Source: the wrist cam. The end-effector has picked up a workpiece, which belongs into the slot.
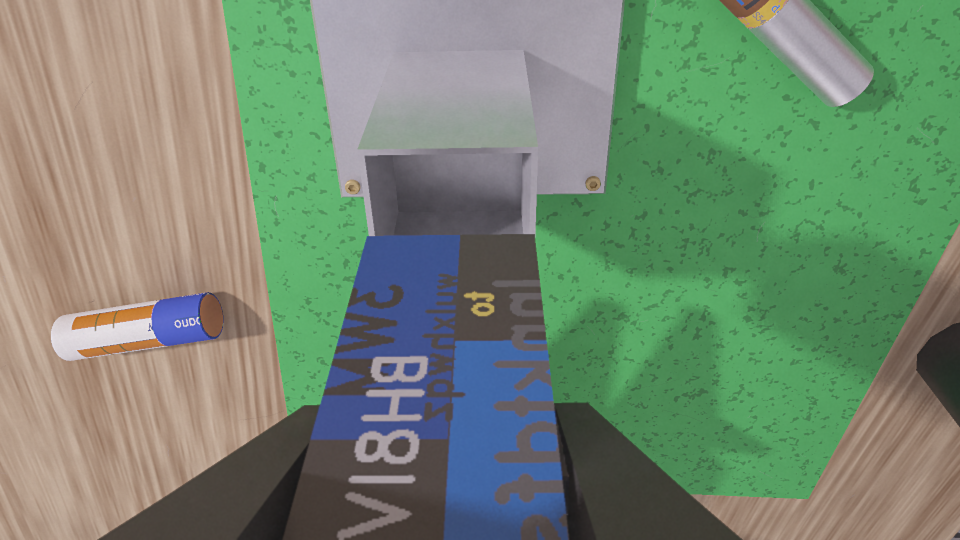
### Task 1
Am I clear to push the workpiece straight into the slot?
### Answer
Yes. It's lined up and straight, so push it straight in.
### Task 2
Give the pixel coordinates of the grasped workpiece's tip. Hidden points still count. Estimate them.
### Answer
(454, 300)
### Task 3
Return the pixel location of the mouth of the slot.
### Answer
(451, 225)
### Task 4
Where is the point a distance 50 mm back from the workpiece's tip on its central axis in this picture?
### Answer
(442, 485)
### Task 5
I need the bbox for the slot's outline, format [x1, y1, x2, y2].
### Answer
[364, 152, 531, 289]
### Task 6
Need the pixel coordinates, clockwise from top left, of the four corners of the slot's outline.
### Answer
(364, 155), (531, 152), (528, 287), (381, 289)
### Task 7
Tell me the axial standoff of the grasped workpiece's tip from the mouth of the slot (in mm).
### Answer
31.0 mm
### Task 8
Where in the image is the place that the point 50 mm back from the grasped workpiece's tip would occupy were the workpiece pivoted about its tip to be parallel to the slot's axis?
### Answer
(442, 485)
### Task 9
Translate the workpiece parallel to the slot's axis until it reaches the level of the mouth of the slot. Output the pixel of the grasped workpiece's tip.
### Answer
(458, 228)
